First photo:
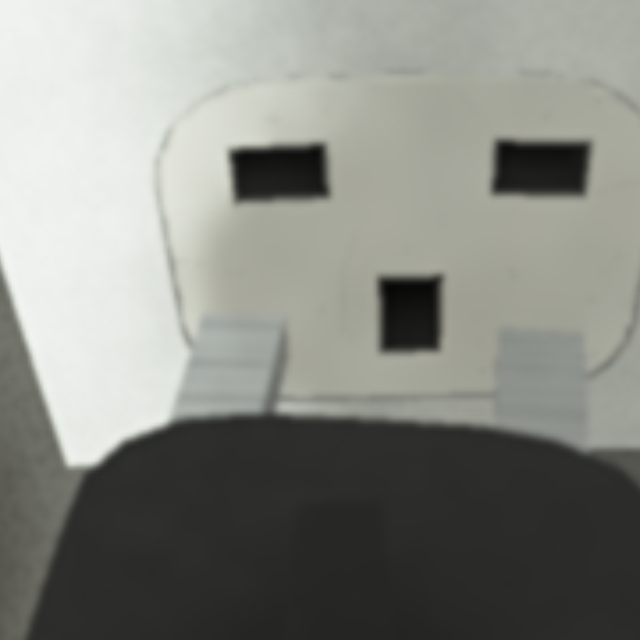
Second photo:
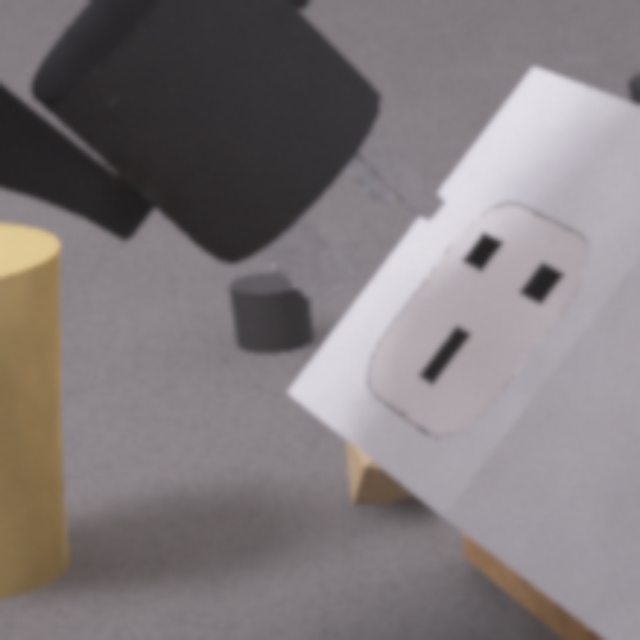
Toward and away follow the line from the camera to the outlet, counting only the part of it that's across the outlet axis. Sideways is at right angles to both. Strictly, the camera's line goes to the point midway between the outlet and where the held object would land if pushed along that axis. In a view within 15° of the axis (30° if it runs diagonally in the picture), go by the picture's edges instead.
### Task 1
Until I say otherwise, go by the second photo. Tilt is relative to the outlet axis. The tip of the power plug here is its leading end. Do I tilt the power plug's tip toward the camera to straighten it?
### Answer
No.
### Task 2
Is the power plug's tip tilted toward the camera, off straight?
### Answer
Yes.
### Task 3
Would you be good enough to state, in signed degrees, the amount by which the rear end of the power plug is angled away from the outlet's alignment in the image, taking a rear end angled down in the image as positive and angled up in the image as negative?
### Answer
-4°
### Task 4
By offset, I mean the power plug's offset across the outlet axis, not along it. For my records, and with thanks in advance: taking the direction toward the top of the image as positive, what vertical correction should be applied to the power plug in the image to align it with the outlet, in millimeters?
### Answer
+2.5 mm
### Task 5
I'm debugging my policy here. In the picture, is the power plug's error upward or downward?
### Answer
Downward
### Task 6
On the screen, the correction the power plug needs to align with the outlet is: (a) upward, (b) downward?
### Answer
(a) upward
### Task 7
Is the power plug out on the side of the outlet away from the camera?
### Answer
Yes
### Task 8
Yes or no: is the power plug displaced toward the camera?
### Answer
No
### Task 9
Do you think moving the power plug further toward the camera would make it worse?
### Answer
No
